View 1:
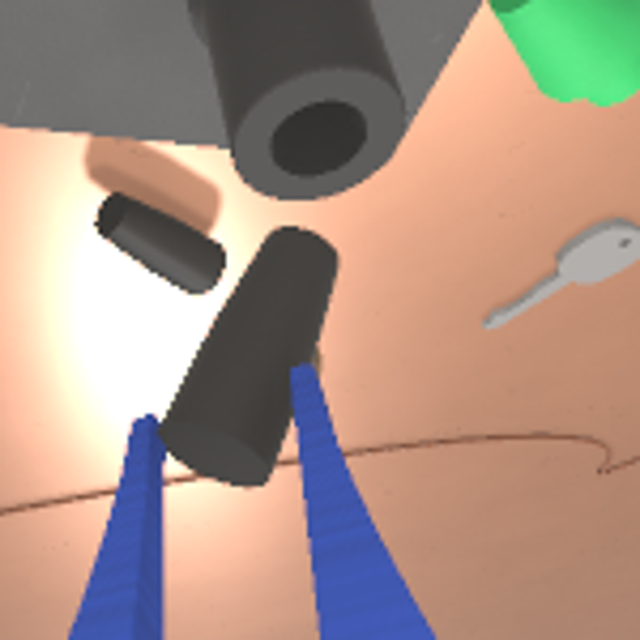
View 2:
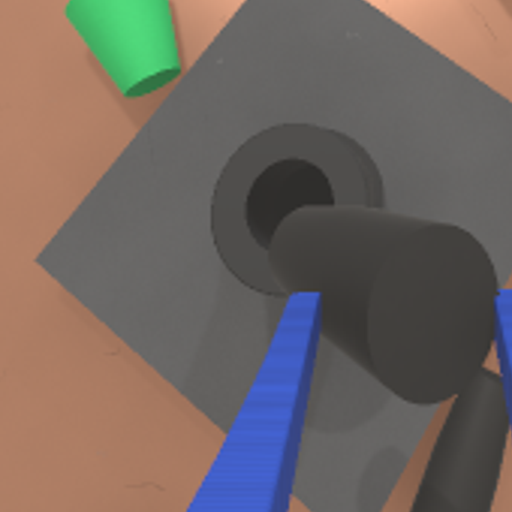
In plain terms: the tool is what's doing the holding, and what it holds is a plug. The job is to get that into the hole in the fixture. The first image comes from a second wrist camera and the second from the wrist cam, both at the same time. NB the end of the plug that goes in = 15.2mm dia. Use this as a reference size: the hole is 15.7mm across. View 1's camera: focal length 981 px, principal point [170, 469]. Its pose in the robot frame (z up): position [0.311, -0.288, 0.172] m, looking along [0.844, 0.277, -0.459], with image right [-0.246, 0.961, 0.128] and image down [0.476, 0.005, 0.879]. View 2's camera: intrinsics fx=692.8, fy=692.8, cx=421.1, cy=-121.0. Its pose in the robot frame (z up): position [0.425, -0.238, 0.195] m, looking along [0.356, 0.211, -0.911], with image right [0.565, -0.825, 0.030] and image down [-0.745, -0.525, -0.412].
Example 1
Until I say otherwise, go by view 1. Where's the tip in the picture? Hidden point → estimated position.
[301, 253]
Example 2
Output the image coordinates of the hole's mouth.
[318, 140]
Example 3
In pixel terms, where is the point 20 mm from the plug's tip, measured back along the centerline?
[252, 365]
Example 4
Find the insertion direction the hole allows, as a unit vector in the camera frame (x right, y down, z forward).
[-0.13, -0.88, 0.46]
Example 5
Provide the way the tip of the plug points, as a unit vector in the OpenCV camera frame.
[0.39, -0.85, 0.36]
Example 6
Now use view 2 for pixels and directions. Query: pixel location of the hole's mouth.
[290, 205]
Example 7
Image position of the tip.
[306, 249]
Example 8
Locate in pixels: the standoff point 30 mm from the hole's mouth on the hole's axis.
[259, 209]
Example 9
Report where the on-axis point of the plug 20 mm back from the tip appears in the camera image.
[371, 279]
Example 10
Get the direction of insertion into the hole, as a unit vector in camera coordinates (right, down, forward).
[-0.03, 0.41, 0.91]
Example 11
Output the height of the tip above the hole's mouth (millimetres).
24
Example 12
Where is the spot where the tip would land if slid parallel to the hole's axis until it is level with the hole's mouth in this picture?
[323, 239]
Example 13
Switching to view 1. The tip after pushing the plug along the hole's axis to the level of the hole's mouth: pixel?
[272, 131]
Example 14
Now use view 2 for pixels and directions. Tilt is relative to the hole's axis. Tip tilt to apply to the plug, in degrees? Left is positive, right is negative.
-30°
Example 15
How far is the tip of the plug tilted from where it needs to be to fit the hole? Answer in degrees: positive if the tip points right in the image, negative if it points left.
-30°
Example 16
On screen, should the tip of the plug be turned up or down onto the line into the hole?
down
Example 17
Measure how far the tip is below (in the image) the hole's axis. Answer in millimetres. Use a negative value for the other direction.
5
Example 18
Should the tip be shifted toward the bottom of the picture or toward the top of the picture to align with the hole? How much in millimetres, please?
5 mm up
